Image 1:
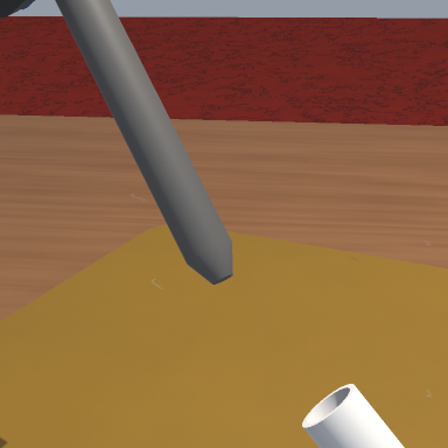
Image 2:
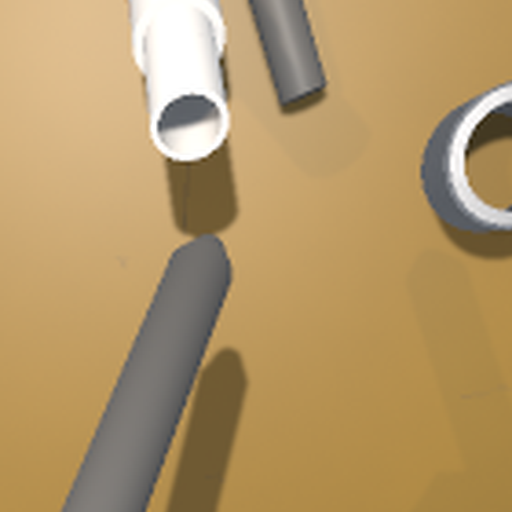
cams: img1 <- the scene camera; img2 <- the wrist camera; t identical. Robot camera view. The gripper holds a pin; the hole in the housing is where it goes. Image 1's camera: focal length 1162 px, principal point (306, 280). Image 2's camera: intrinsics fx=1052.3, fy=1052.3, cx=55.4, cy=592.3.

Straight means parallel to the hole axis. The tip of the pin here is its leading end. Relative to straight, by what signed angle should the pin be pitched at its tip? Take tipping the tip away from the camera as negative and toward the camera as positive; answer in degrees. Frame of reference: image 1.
-14.6°

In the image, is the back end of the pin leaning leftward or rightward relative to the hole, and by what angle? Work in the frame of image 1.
Rightward, 12.0°

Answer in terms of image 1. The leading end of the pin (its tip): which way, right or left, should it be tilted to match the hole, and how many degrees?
Right, 12.0°

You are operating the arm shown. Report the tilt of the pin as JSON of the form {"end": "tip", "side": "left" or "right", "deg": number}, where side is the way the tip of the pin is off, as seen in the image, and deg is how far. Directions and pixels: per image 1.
{"end": "tip", "side": "left", "deg": 12.0}
